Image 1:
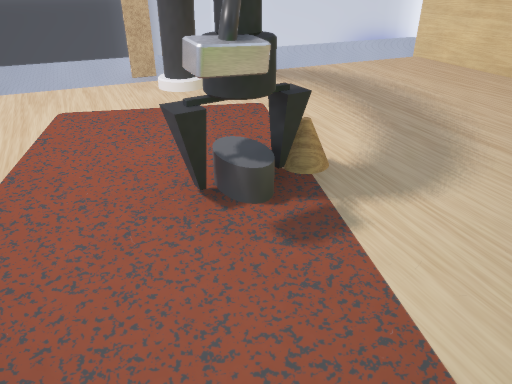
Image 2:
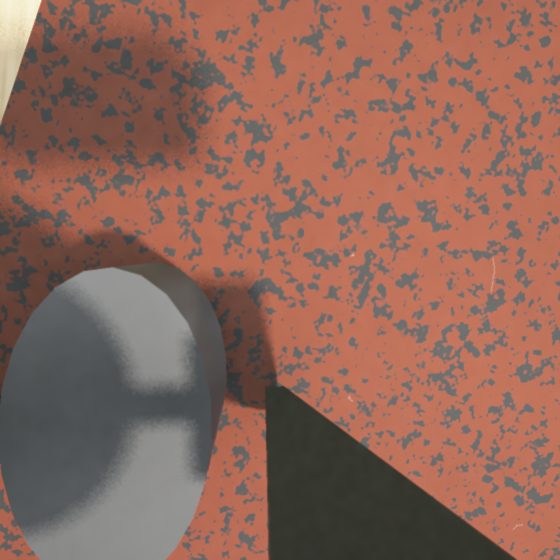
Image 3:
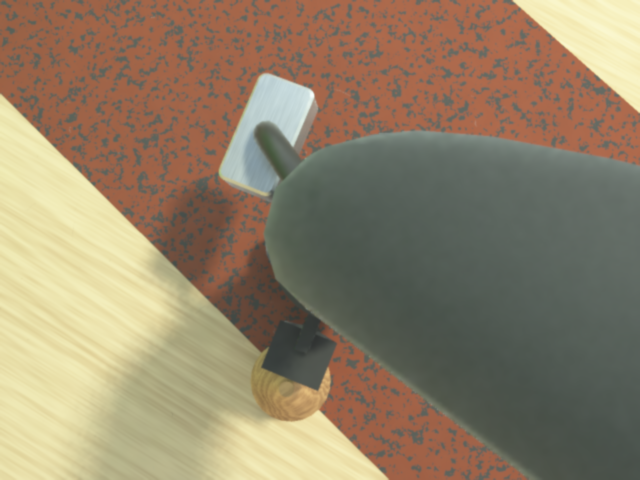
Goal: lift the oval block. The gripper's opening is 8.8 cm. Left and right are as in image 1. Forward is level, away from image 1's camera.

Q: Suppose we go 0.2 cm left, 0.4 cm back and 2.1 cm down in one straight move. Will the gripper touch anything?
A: Yes.
